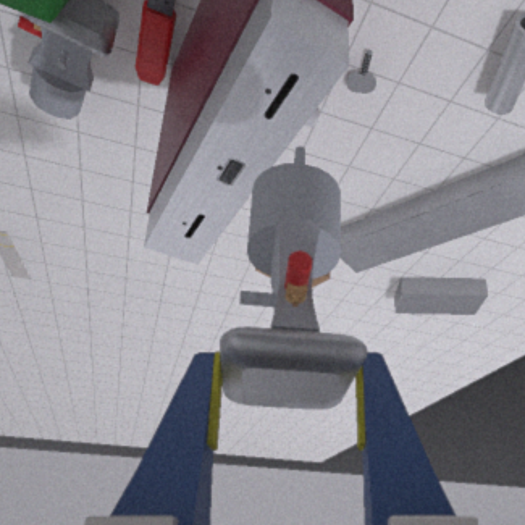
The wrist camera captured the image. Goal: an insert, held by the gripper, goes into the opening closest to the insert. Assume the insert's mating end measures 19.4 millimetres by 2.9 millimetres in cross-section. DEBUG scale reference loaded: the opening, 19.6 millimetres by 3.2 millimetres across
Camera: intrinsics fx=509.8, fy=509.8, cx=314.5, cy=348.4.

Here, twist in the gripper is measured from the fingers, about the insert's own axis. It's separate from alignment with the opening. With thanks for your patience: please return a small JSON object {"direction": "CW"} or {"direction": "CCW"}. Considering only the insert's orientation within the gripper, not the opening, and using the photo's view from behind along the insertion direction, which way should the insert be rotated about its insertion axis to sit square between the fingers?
{"direction": "CCW"}

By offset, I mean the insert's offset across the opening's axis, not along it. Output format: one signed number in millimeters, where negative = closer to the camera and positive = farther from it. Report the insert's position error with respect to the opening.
2.8

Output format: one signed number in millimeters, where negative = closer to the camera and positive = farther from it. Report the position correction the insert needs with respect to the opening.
-2.8

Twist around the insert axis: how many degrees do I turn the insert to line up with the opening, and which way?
24.5°, clockwise

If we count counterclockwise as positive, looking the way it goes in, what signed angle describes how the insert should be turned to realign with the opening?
-24.5°

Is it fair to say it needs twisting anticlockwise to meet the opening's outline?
No

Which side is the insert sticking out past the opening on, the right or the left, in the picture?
right
